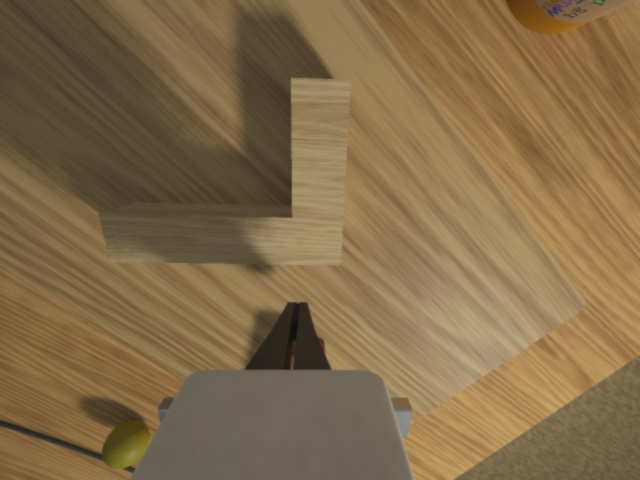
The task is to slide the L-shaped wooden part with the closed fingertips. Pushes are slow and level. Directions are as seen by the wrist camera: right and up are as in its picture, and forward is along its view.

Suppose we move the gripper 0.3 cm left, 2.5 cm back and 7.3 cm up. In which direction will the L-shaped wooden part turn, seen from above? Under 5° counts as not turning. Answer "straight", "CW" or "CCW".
CCW
